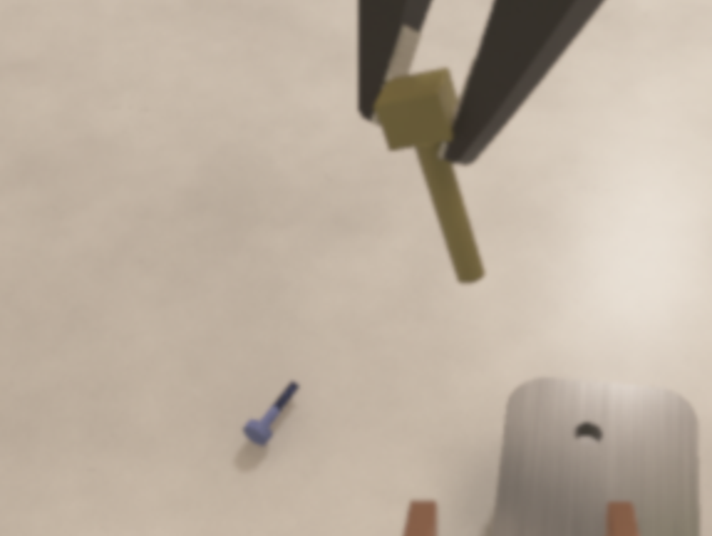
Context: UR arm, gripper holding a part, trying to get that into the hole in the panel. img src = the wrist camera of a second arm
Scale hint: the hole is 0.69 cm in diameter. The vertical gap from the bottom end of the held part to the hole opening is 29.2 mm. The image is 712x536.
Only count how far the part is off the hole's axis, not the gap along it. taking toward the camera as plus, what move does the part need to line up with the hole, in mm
+19.5 mm

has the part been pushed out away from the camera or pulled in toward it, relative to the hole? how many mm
pushed out away from the camera, 19.5 mm

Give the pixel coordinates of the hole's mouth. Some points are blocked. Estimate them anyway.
(588, 433)

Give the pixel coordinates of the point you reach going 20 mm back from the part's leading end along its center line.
(446, 195)

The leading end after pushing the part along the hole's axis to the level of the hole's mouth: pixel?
(471, 363)

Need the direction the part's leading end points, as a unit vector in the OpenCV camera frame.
[0.21, 0.74, 0.63]

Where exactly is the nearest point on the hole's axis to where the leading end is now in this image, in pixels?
(600, 349)

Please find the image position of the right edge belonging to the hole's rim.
(602, 434)

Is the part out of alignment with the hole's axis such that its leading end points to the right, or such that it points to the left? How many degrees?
16° right

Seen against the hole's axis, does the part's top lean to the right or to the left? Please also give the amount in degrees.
16° left

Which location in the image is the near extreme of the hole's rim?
(588, 445)

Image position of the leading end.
(471, 276)

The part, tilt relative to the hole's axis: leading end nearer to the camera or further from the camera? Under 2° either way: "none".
Nearer

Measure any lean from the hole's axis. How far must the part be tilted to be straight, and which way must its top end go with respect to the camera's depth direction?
12 degrees, top end toward the camera

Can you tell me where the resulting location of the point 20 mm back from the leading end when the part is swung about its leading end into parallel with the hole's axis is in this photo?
(470, 205)

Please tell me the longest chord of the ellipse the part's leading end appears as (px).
30

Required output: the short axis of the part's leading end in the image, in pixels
15

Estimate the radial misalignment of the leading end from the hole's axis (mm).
35.0
